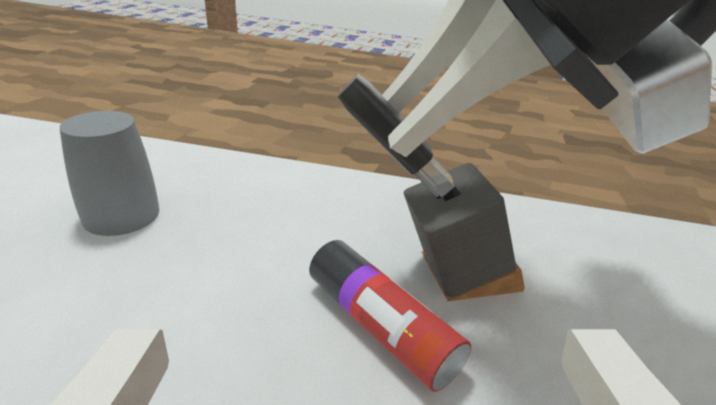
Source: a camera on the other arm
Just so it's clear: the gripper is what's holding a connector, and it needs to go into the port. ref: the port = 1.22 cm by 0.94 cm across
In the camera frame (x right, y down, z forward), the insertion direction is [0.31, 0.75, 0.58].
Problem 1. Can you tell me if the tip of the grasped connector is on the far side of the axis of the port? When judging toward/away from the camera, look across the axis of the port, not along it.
no
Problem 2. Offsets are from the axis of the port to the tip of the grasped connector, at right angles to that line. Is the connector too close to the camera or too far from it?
Too close
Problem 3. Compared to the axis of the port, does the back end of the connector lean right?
no
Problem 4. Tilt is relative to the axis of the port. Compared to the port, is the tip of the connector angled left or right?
Right.
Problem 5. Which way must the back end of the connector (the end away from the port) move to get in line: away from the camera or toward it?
Toward it
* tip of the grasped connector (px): [446, 186]
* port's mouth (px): [447, 190]
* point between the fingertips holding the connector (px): [390, 127]
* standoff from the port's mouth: 0.6 cm
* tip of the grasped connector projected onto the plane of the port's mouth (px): [449, 197]
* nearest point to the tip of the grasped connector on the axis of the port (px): [445, 180]
